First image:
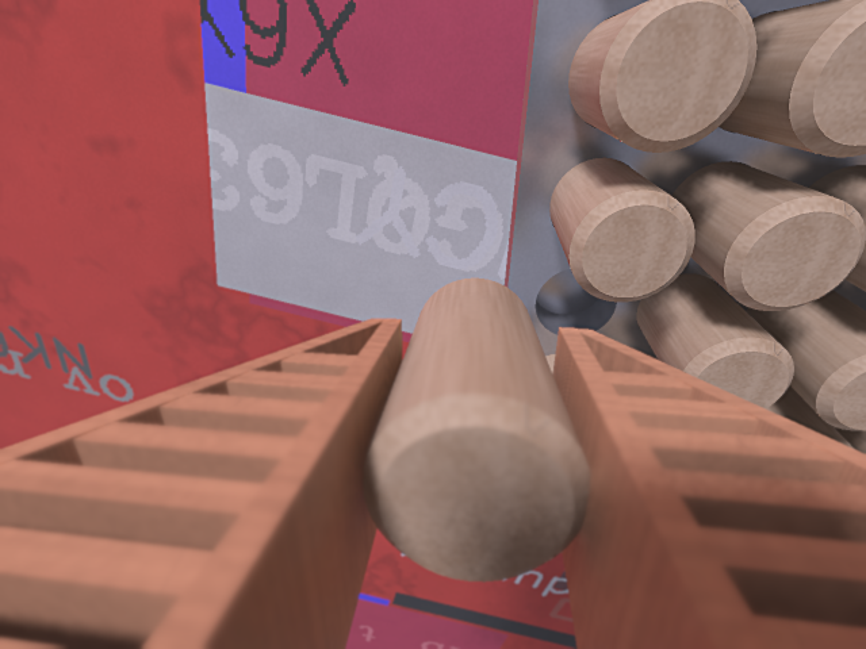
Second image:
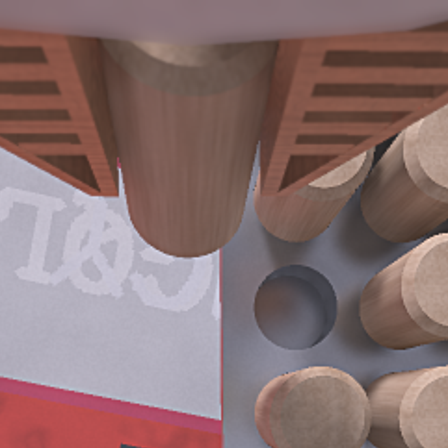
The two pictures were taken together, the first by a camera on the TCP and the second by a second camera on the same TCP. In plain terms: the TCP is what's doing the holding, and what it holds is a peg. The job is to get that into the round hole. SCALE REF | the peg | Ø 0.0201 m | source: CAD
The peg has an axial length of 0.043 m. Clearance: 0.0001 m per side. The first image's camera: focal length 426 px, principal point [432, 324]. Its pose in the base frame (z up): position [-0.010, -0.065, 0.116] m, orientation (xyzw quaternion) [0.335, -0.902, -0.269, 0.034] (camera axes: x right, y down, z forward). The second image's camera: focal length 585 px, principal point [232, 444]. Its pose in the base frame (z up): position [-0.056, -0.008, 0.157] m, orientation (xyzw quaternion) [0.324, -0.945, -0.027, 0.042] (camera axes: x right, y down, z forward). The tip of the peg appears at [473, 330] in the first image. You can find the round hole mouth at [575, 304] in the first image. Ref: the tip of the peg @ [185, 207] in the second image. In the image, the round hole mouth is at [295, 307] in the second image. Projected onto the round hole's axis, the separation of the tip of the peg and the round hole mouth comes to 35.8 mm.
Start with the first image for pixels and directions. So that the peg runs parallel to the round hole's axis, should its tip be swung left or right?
right
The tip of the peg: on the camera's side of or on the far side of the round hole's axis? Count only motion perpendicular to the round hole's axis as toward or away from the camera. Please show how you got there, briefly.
The first image: tip at [473, 330], round hole at [575, 304]
The second image: tip at [185, 207], round hole at [295, 307]
Let g be the gap along the axis, d the offset away from the first image's camera, and s the offset to the right in the first image
s ≈ -21.6 mm
In the first image it looks -1.3 mm out along the axis: 0.5 g + 0.85 d + 0.16 s = -1.3
In the second image it looks -25.9 mm across the axis (down is positive): 0.9 d + 0.44 s = -25.9
Solving: g = 35.3 mm, d = -18.2 mm
Final answer: camera's side
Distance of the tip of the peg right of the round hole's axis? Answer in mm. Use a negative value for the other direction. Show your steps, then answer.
Tip at [473, 330], round hole at [575, 304]
Gap along the axis ≈ 35.8 mm
Pushed straight in, it lands at [479, 256]
Its miss has a component of 87.0 px left
Scale that way ≈ 4.03 px/mm
Offset = 87.0 / 4.03 = 21.6 mm
Final answer: -21.6
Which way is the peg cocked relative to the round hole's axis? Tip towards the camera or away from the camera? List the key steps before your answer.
Tip at [473, 330]
30 mm back along its center line: [474, 423]
If it were straight, that would be at [464, 461]
The difference has a component of 33.8 px towards the camera
At about 6.43 px/mm, that's 33.8 / 6.43 = 5.3 mm
Its back end leans asin(5.3 / 30) = 10° that way, so its tip points away from the camera
Final answer: away
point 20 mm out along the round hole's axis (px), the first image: [590, 346]
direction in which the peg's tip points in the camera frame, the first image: [0.09, -0.34, 0.94]
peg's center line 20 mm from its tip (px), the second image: [187, 135]
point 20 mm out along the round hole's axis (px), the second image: [312, 292]
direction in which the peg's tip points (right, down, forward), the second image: [-0.09, 0.11, 0.99]
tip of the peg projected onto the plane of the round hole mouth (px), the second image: [188, 256]
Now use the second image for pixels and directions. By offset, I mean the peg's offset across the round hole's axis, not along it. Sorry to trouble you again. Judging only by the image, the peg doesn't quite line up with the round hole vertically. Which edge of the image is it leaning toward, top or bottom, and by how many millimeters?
Top, 11.7 mm
